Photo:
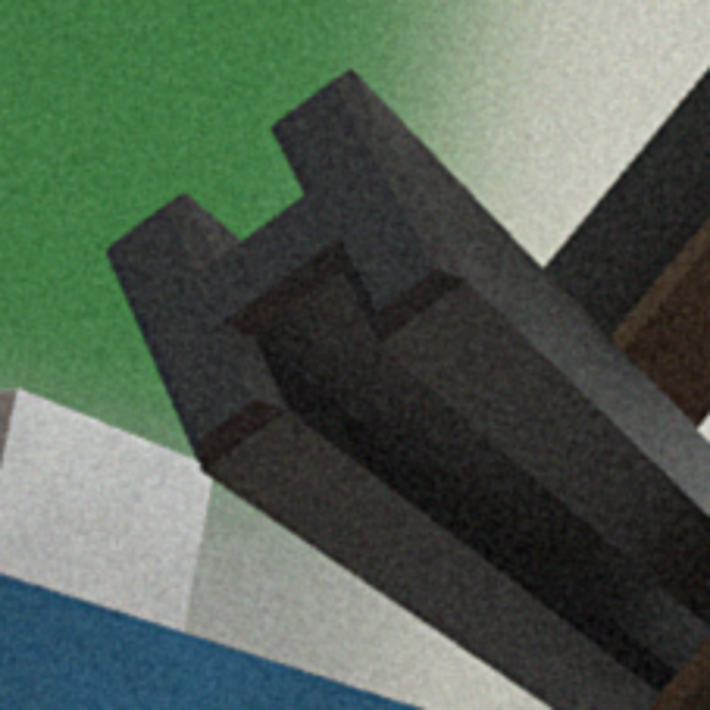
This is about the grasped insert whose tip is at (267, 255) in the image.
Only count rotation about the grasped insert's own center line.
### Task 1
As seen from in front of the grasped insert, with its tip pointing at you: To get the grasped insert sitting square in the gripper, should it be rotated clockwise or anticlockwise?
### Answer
anticlockwise
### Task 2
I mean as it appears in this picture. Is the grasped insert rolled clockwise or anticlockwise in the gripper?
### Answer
clockwise
